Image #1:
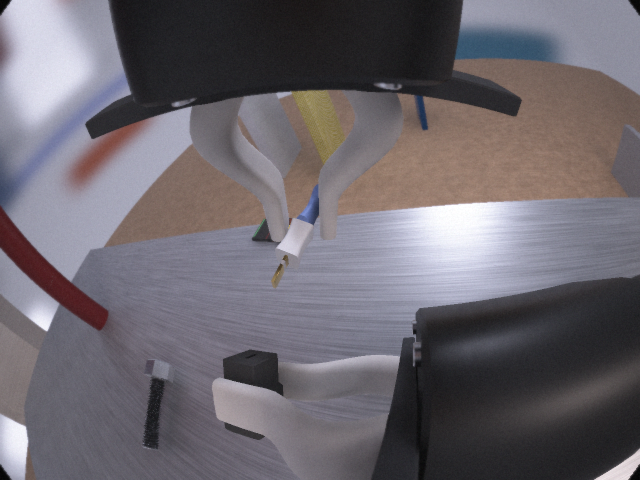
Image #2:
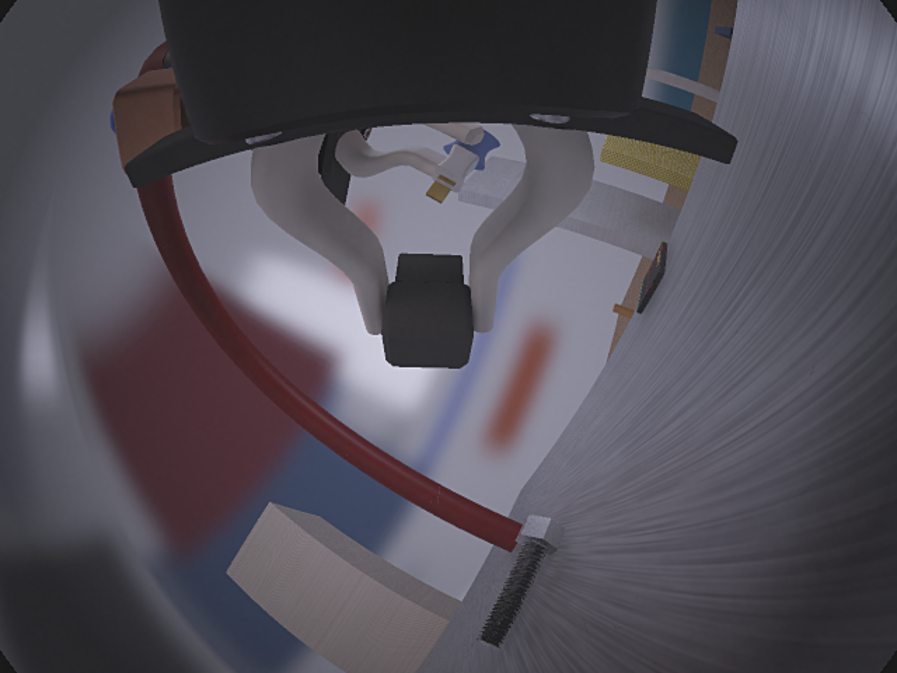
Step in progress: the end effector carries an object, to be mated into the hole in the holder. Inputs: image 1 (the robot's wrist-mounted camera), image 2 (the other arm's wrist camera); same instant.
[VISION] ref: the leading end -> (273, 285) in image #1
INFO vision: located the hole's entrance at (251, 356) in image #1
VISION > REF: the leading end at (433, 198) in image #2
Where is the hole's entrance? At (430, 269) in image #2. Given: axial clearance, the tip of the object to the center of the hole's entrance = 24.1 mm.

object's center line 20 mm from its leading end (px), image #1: (299, 235)
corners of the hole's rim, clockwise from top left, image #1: (244, 357), (254, 354), (257, 354), (248, 358)
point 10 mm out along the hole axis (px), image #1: (250, 327)
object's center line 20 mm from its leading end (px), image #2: (460, 162)
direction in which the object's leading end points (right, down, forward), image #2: [-0.43, 0.84, -0.33]
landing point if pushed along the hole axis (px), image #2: (431, 245)
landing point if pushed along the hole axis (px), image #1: (274, 359)
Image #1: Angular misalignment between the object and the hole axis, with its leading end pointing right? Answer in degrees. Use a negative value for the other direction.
-26
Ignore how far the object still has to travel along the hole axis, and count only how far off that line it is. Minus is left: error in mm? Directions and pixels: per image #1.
7 mm
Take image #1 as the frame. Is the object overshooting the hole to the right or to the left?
right
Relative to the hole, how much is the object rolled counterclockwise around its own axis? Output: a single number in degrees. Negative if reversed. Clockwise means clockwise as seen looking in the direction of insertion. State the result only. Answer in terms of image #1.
16
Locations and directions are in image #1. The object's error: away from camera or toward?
Toward the camera.
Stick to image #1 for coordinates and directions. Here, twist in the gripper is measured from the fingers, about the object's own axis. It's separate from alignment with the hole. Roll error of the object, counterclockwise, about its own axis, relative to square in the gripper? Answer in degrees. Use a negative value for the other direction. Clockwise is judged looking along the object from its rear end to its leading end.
5
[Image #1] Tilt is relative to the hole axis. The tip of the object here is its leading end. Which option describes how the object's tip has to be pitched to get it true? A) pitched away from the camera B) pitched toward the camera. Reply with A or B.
A
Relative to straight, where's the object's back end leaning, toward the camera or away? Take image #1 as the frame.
It's leaning away from the camera.
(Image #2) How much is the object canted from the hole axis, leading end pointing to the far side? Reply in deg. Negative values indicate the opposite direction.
17
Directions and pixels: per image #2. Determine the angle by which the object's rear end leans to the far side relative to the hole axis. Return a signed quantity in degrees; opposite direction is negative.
-17
